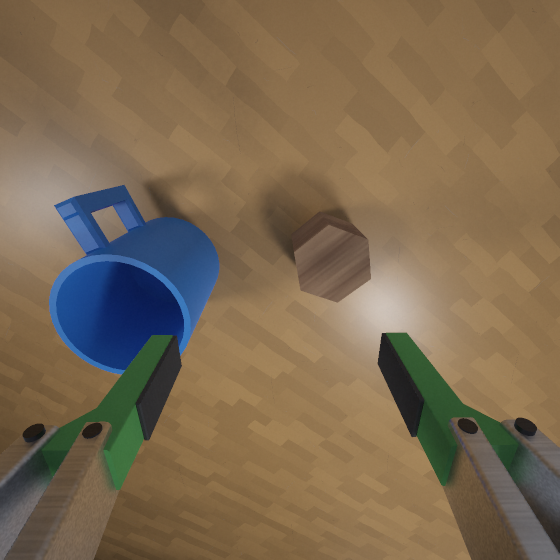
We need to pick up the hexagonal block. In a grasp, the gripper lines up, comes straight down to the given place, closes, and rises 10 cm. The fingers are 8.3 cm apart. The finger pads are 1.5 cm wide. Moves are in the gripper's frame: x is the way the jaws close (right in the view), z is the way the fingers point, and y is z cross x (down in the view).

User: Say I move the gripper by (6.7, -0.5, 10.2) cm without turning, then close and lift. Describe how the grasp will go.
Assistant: A finger hits the hexagonal block on the way in.

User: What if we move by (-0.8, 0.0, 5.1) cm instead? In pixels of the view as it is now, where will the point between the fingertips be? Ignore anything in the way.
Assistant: (265, 296)

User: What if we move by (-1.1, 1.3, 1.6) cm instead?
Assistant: (257, 353)

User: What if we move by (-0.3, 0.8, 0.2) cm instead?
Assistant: (273, 362)

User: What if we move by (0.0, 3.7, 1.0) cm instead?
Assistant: (280, 401)
